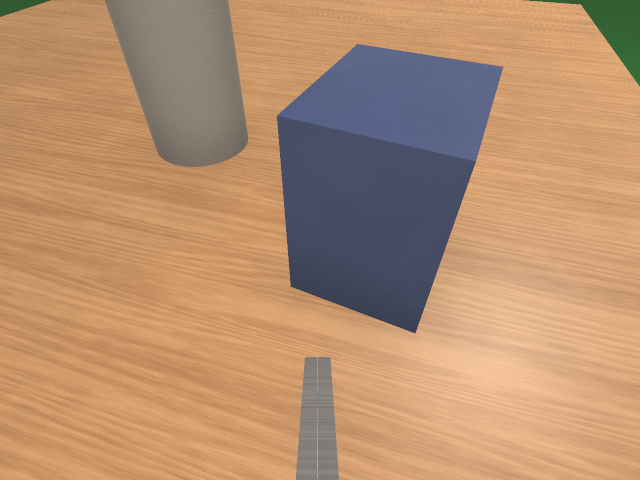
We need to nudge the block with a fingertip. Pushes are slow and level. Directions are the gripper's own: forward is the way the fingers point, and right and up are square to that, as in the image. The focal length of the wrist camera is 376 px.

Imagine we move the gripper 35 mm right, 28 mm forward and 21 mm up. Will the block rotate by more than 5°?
Yes.

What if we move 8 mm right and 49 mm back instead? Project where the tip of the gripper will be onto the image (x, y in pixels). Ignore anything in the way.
(347, 455)
